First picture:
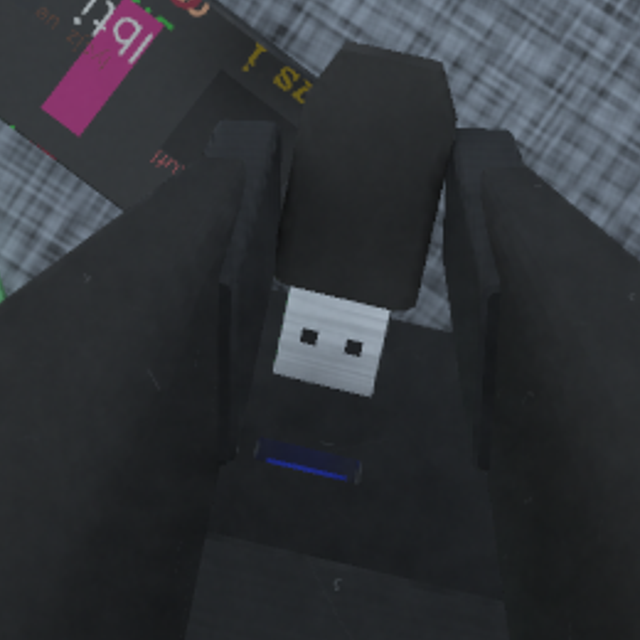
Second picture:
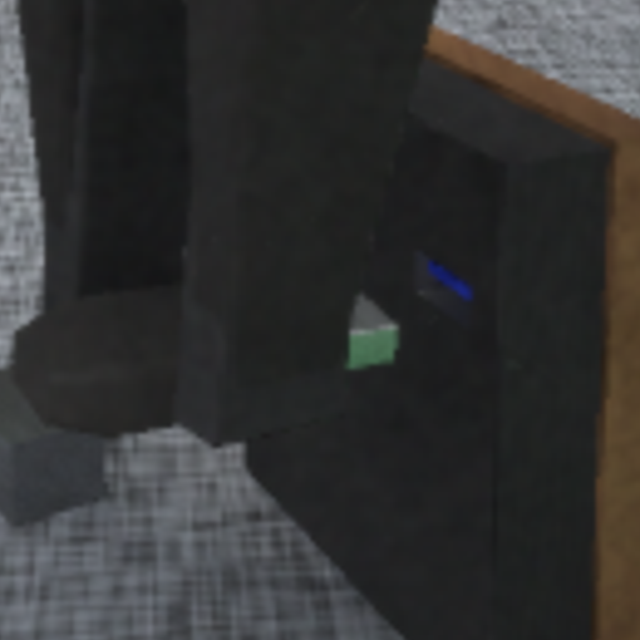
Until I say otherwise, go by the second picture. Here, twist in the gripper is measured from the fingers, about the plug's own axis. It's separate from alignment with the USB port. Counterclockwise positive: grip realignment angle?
+6°

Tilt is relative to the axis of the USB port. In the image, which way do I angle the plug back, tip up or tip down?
Tip up

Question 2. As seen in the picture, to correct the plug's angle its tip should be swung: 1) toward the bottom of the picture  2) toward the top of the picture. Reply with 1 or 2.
2

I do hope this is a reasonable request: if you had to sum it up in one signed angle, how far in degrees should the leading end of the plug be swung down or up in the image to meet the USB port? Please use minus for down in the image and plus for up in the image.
+2°

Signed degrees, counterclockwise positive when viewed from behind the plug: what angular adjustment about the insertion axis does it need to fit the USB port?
+5

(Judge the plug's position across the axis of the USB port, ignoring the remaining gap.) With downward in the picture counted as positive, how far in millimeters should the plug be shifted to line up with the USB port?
-1.8 mm

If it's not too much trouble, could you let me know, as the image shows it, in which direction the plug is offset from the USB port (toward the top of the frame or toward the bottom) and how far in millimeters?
Toward the bottom of the frame, 1.8 mm

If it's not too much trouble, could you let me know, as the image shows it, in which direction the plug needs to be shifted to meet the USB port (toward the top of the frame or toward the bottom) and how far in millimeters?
Toward the top of the frame, 1.8 mm

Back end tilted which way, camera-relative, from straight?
Toward the camera.

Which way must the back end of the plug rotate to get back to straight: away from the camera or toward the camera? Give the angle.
Away from the camera, 3°
